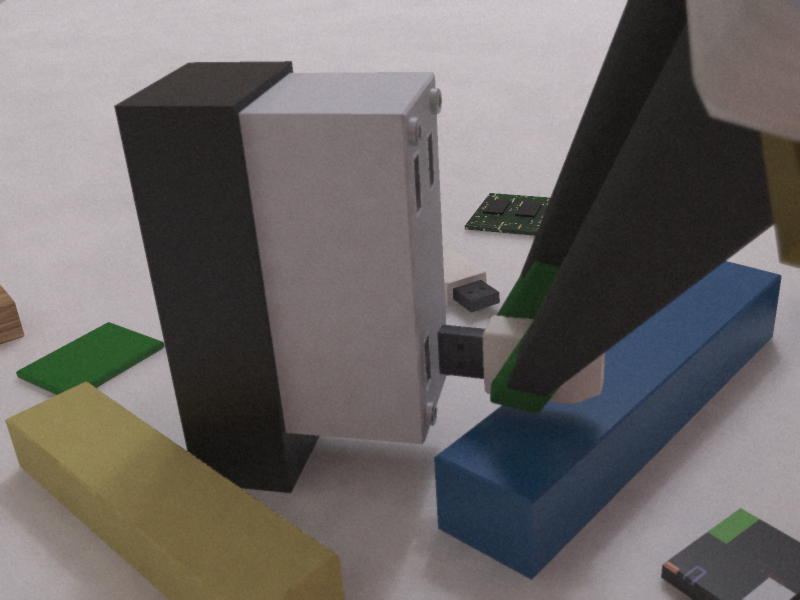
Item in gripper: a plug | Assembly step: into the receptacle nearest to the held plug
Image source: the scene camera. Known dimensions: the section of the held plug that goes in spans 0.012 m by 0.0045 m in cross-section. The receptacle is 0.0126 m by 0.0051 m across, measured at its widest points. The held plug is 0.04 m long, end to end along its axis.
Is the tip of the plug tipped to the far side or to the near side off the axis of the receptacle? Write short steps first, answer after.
If it were straight, the plug would be seen about 80° from end-on
It's seen about 75° from end-on
Its back end leans 80 - 75 = 5° to the near side, so its tip points to the far side
Final answer: Far side
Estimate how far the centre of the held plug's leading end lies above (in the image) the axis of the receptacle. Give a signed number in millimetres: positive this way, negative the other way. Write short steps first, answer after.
Tip at [440, 349], receptacle at [427, 361]
Gap along the axis ≈ 2.3 mm
Pushed straight in, it lands at [431, 348]
Its miss has a component of 12.6 px toward the top of the picture
Scale that way ≈ 4.07 px/mm
Offset = 12.6 / 4.07 = 3.1 mm
Final answer: 3.1
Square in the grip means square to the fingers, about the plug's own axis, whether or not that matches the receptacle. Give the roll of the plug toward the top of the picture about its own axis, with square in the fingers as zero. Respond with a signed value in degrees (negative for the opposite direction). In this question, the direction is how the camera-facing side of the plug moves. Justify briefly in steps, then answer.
Across its tip, its midline runs from [439, 328] to [441, 369]
Square in the fingers, that would run from [436, 335] to [444, 362]
So it's rolled about 26° toward the top of the picture
Final answer: 26
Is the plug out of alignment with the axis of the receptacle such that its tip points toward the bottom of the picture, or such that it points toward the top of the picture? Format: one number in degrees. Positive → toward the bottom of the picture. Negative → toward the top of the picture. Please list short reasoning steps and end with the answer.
Tip at [440, 349]
30 mm back along its center line: [562, 362]
If it were straight, that would be at [563, 356]
The difference has a component of 5.7 px toward the bottom of the picture
At about 4.19 px/mm, that's 5.7 / 4.19 = 1.4 mm
Its back end leans asin(1.4 / 30) = 3° that way, so its tip points toward the top of the picture
Final answer: -3
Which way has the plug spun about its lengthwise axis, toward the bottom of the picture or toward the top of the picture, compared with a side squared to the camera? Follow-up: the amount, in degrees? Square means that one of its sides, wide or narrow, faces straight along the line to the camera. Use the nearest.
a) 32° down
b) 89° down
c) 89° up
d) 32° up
a
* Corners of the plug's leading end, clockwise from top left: [441, 323], [444, 365], [439, 374], [436, 332]
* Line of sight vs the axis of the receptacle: 79°
